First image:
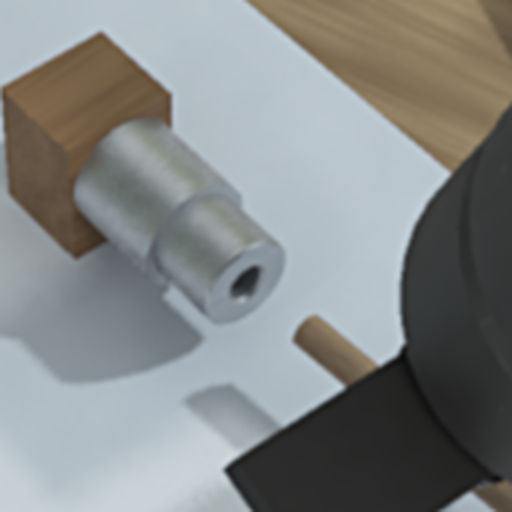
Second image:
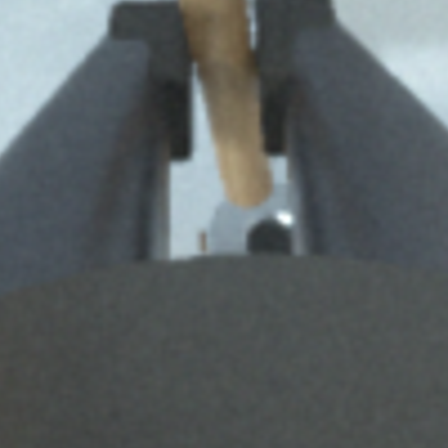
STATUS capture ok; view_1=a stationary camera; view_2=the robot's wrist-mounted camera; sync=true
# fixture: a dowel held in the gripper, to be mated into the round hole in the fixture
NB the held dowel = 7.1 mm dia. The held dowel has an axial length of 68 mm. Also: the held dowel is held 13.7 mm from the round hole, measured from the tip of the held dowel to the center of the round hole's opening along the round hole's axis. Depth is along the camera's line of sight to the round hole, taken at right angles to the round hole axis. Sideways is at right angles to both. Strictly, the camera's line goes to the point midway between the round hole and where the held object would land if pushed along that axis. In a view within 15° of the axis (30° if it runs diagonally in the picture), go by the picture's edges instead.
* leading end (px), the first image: [306, 329]
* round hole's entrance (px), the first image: [247, 284]
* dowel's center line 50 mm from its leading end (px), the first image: [502, 492]
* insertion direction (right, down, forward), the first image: [-0.59, -0.63, 0.51]
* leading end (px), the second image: [248, 184]
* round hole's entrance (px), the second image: [271, 239]
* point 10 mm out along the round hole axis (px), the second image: [271, 212]
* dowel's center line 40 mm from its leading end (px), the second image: [218, 27]
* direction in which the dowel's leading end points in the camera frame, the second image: [0.07, 0.48, 0.88]
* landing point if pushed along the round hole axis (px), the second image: [250, 223]
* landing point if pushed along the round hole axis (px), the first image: [259, 286]

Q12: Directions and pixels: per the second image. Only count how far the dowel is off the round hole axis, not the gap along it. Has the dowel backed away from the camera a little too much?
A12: Yes

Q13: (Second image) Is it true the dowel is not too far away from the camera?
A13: No

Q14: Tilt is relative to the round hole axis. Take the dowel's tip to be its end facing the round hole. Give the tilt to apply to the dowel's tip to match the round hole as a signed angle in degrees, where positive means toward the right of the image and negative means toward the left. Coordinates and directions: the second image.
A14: -3°

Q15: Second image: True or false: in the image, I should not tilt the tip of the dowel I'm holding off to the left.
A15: False

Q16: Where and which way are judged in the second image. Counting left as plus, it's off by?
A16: 3.1 mm

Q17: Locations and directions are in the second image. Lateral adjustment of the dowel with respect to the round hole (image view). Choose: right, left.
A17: Right
